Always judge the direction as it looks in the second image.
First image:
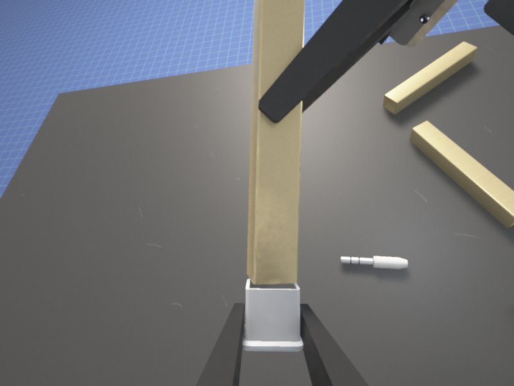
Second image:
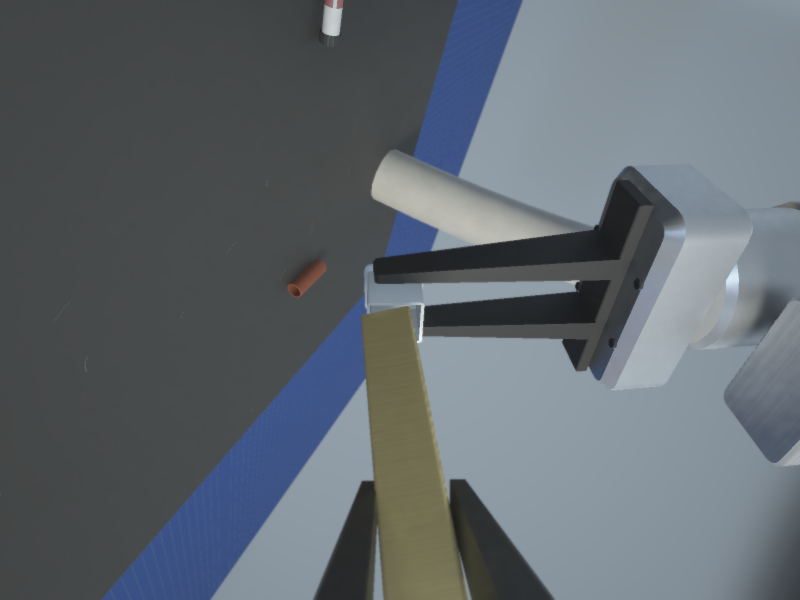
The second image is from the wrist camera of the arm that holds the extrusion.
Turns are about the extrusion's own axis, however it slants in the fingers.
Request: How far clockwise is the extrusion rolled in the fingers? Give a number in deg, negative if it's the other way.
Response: -9.6
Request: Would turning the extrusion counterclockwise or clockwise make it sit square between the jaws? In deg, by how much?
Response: 9.6° clockwise
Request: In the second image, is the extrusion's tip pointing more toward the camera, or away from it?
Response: Away
